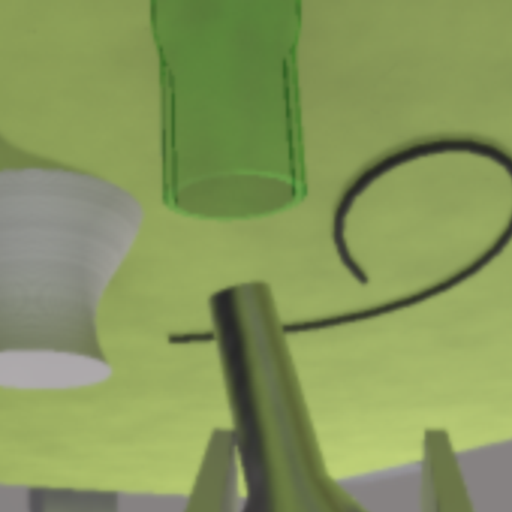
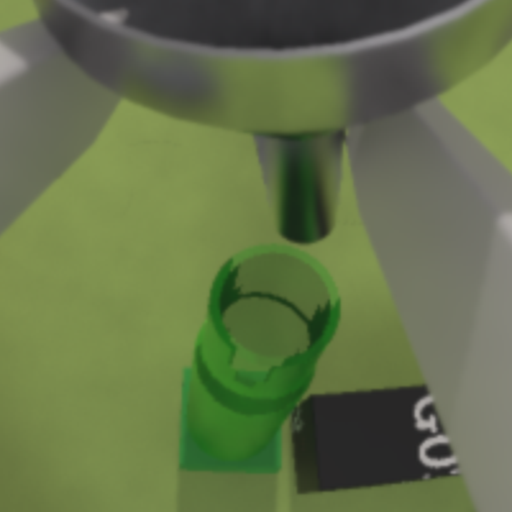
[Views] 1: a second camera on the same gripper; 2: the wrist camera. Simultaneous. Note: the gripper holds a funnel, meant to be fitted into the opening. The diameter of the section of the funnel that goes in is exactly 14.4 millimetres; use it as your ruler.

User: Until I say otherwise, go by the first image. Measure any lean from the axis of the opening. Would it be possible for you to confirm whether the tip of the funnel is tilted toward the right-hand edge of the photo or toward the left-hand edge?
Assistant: It is tilted toward the left-hand edge.
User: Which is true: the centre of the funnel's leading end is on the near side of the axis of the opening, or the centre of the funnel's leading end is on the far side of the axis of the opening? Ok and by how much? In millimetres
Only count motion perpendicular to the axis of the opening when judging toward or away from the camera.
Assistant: far side, 13 mm
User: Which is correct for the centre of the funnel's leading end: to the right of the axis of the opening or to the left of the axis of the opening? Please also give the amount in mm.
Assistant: 0 mm
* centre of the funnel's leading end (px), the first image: [238, 293]
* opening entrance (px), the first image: [235, 197]
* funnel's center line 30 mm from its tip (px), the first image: [280, 455]
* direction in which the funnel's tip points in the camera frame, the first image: [-0.25, -0.95, 0.20]
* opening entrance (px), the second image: [275, 303]
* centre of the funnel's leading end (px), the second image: [304, 215]
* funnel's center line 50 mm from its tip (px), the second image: [293, 28]
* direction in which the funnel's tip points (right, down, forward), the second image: [0.05, 0.61, 0.79]
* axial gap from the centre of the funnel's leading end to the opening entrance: 14 mm
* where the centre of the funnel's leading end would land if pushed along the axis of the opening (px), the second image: [293, 245]
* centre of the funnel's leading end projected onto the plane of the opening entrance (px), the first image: [234, 220]
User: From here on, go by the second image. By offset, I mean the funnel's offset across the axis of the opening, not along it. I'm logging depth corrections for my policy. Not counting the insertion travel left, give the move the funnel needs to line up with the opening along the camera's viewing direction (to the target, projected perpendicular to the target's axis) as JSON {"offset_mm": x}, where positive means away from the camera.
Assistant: {"offset_mm": -13}
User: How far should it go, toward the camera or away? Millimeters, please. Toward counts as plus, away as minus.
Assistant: +13 mm
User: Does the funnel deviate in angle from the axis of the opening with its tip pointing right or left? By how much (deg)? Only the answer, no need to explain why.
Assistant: right, 10.5°
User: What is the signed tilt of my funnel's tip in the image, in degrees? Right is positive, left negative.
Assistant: 10.5°
